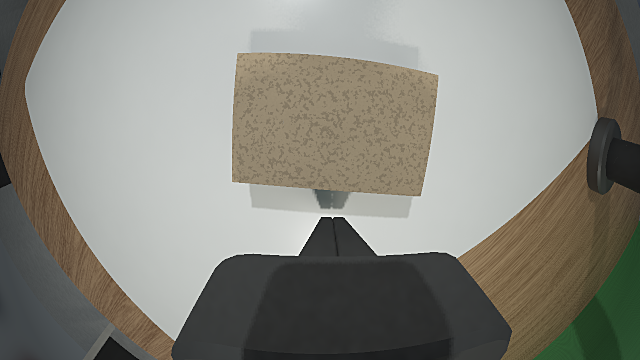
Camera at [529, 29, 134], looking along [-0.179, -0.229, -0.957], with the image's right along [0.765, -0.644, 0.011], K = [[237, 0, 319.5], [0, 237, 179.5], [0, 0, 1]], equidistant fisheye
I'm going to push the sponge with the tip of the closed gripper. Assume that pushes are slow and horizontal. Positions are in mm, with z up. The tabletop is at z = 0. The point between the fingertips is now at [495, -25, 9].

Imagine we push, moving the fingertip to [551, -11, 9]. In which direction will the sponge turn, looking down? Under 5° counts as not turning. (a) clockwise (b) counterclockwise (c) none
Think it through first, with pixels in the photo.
The push goes from [332, 221] to [395, 141].
In the photo, it goes mostly up.
The center of mass is at [333, 123].
The push's line passes right of the center of mass.
Pushing up, right of the center of mass, turns it counterclockwise.
Answer: b

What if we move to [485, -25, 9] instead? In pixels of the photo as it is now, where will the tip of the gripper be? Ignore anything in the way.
[319, 230]
